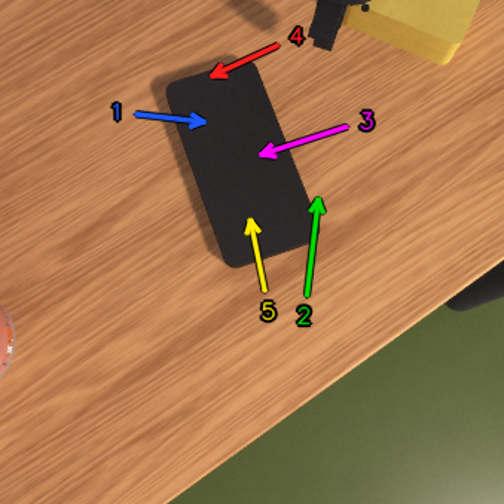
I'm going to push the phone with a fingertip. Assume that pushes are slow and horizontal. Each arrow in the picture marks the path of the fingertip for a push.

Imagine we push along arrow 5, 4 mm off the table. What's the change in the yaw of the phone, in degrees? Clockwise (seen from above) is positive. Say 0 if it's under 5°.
0
